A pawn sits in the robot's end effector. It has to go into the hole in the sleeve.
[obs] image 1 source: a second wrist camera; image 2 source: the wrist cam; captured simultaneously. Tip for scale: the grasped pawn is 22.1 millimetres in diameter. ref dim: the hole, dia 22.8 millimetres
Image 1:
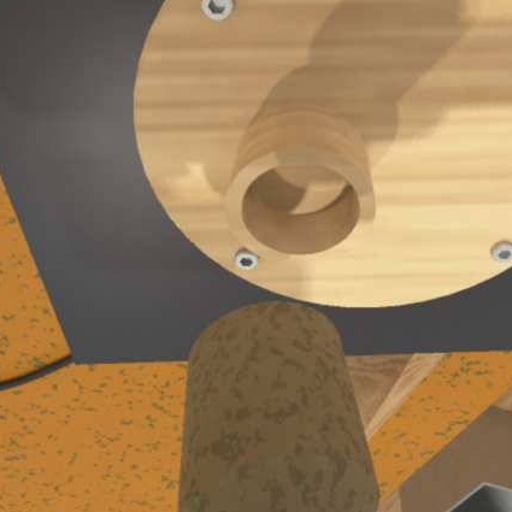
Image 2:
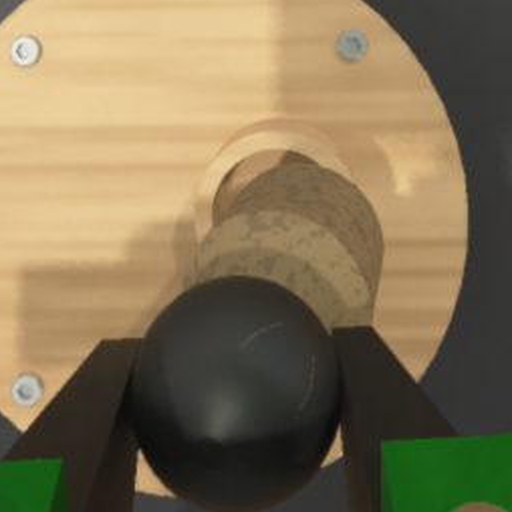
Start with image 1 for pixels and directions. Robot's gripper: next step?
Swing the pawn's back end 9° left and 5° away from the camera, pivoting on its leading end. Move the pawn 4.5 mm right and 3.8 mm toward the camera. Then push it straight in.
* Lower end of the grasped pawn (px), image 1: (266, 356)
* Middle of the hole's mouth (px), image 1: (300, 211)
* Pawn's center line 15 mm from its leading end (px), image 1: (276, 465)
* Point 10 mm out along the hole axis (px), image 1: (300, 249)
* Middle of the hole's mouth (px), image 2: (277, 215)
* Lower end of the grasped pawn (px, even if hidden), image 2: (303, 241)
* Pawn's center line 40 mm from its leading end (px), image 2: (230, 401)
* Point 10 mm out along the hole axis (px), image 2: (274, 231)
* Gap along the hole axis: 27.5 mm
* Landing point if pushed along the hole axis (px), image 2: (305, 195)
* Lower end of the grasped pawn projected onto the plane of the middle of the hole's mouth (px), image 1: (276, 225)
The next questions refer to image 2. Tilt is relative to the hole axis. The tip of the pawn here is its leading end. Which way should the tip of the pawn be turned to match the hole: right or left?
Left
